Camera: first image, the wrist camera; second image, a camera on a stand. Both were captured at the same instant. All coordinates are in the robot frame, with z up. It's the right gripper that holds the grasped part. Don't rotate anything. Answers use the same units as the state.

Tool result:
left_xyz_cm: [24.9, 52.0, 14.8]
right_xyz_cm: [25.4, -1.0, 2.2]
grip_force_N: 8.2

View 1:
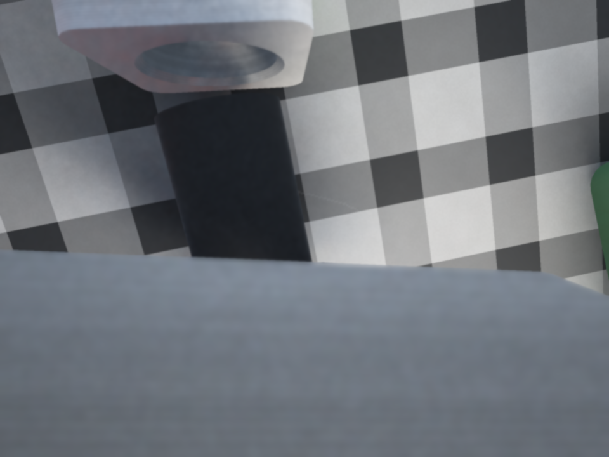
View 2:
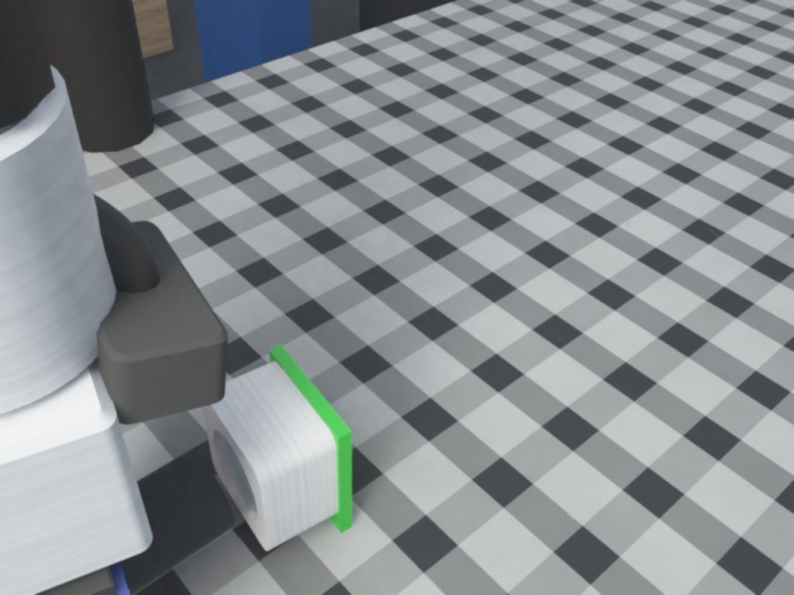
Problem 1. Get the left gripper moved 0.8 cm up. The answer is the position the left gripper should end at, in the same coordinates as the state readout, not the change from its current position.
[24.9, 52.0, 15.6]
